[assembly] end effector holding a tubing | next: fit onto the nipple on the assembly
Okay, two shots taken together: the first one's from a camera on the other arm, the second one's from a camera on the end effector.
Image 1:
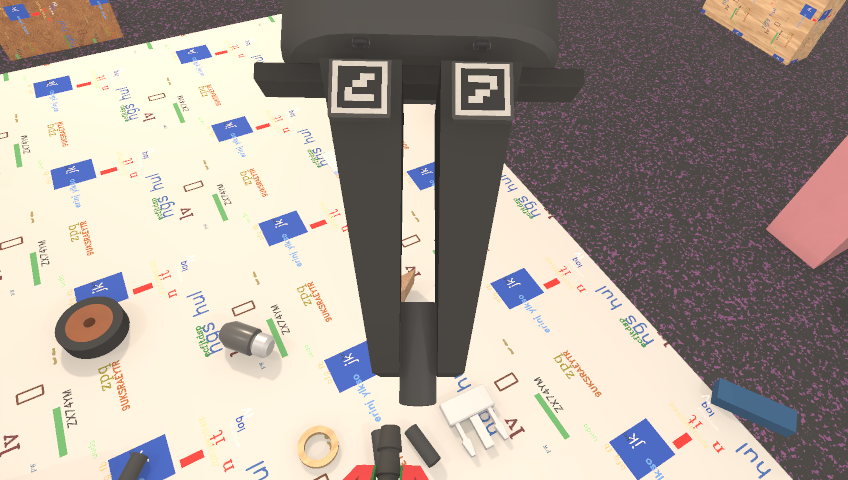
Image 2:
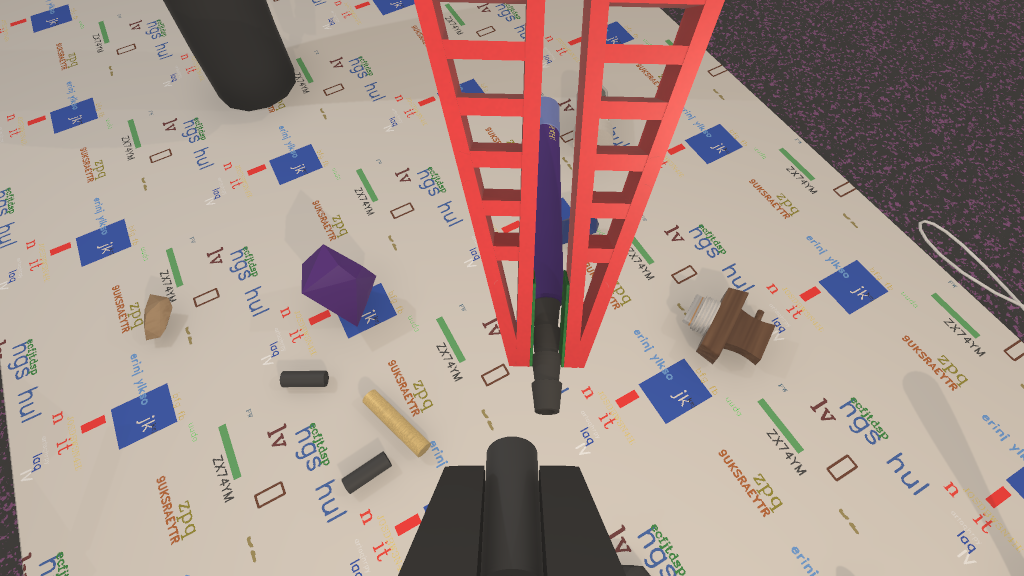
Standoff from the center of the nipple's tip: 8 mm
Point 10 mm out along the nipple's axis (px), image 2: (547, 459)
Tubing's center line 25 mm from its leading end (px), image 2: (512, 563)
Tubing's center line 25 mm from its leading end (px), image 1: (418, 317)
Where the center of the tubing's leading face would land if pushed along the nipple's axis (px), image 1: (417, 432)
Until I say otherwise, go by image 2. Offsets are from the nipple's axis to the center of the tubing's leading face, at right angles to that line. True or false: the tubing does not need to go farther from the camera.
True
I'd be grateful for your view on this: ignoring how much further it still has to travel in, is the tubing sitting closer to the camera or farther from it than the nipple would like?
farther
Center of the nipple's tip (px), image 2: (547, 411)
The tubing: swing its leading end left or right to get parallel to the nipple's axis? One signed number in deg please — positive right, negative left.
1.7
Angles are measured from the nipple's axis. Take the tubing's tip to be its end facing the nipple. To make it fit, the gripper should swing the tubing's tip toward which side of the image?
Right
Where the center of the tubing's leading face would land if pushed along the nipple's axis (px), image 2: (512, 415)
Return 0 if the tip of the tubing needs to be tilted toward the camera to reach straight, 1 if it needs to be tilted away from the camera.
0
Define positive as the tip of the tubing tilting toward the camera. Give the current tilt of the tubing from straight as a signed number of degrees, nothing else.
-30.5
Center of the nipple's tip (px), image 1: (390, 427)
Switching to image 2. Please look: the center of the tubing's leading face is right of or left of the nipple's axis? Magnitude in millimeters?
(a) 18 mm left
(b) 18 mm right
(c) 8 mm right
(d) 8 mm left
d
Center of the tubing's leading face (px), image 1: (417, 403)
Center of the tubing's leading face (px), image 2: (512, 453)
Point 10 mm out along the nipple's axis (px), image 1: (392, 393)
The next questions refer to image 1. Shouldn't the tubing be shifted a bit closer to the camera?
Yes
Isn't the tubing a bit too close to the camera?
No
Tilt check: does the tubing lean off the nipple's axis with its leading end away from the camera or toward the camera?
Away
